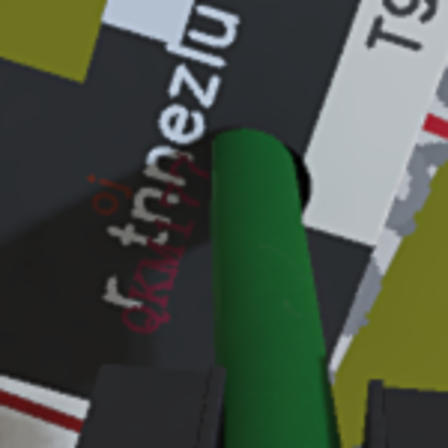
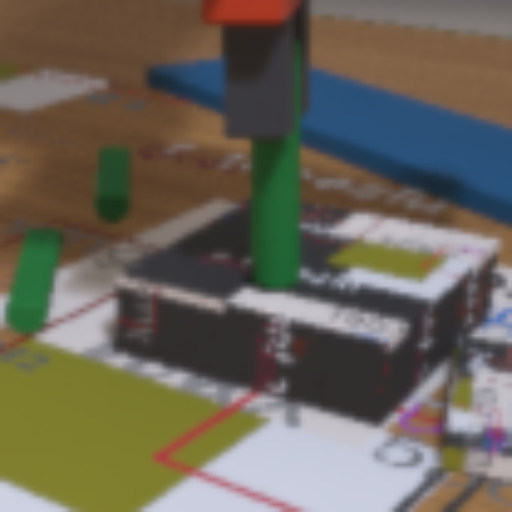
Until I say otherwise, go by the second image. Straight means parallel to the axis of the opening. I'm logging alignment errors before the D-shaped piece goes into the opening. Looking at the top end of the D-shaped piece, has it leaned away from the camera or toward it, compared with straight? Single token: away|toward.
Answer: toward
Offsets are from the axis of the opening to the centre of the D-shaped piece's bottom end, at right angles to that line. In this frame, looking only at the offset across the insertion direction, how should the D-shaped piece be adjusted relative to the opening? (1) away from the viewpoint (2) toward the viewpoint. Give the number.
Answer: 2
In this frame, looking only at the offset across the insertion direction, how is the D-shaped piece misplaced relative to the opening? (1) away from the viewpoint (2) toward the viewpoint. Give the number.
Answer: 1
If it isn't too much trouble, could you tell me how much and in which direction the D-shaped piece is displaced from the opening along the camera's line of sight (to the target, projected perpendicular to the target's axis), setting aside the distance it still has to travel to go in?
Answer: 1.4 mm away from the camera
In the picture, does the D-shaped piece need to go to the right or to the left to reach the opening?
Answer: It needs to go to the left.
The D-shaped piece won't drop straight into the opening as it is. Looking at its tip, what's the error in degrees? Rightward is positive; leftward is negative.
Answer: +4°
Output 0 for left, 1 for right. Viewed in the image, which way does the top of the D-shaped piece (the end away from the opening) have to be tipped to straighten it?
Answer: 1
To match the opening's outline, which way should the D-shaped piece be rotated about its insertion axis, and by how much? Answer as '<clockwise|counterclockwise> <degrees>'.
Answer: clockwise 14
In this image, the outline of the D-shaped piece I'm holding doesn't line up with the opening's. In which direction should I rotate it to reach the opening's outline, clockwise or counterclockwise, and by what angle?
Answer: Clockwise, 14°.
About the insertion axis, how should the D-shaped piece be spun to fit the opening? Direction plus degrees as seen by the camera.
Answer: CW 14°
